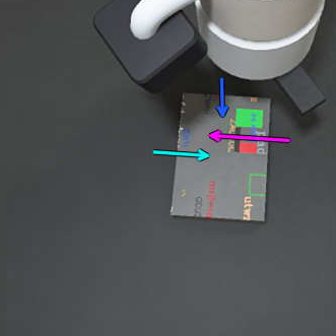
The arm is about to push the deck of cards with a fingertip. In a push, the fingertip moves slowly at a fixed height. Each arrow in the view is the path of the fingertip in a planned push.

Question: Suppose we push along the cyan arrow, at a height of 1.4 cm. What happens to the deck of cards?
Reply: It slides along with almost no turn.
